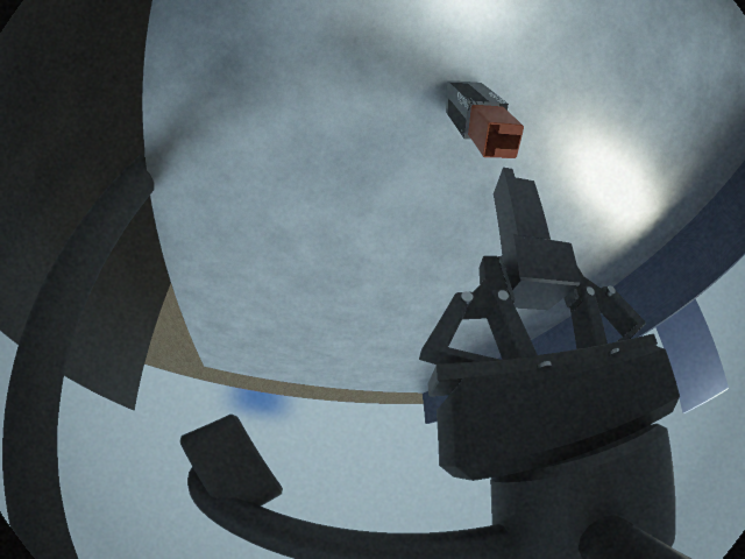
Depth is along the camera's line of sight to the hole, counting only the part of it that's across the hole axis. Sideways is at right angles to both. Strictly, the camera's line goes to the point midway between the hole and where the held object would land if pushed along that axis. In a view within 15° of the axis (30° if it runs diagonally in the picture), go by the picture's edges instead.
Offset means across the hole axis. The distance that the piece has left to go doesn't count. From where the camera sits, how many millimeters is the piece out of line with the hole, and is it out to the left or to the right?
10.0 mm, to the left

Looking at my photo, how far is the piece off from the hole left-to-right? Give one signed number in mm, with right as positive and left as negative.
-10.0 mm

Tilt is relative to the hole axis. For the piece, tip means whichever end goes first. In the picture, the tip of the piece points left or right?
right

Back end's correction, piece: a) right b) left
a

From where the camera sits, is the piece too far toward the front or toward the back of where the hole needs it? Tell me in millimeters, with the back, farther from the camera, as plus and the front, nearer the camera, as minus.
+10.0 mm
